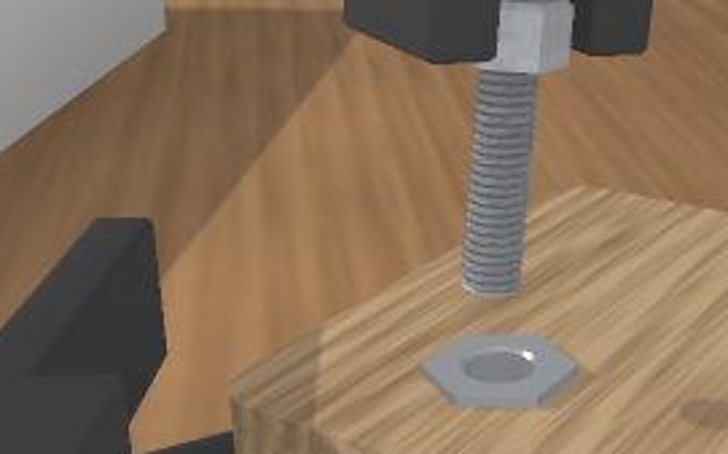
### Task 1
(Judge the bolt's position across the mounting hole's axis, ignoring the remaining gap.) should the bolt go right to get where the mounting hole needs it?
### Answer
yes
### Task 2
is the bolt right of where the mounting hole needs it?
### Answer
no
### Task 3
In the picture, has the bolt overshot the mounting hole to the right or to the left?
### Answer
It has overshot to the left.
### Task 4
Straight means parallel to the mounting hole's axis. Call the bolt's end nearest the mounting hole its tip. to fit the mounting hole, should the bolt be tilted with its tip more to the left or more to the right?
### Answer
right
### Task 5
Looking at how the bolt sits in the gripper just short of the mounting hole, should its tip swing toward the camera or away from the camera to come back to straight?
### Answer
Its tip should swing 2.7° away from the camera.
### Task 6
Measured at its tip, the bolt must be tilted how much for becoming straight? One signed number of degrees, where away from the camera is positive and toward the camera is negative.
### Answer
+2.7°
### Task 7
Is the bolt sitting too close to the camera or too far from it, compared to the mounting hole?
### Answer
Too close
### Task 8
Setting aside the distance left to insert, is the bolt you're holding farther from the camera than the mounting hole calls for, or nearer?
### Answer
Nearer
